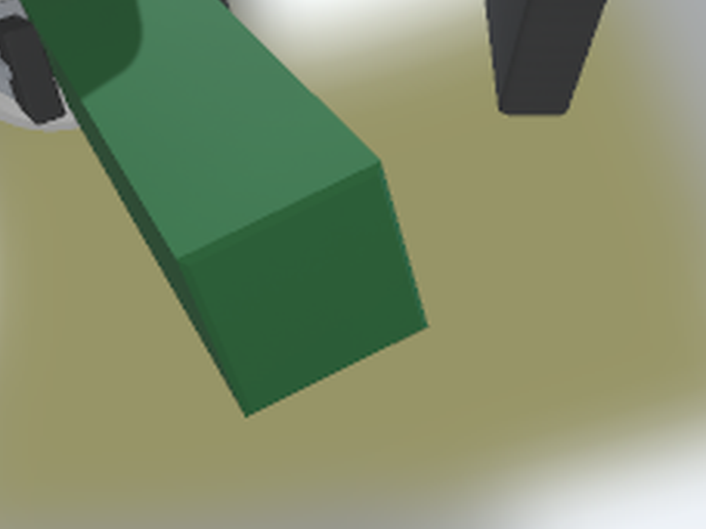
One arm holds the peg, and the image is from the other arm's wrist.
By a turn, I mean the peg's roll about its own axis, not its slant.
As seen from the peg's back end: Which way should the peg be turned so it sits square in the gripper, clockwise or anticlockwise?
Anticlockwise
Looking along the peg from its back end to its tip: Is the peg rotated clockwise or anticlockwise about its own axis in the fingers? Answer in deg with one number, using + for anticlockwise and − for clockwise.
-7.3
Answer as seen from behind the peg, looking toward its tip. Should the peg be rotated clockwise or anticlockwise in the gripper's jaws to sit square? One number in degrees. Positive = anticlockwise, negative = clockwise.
7.3
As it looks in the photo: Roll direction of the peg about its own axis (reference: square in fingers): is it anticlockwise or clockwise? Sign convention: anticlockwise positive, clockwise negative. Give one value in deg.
7.3
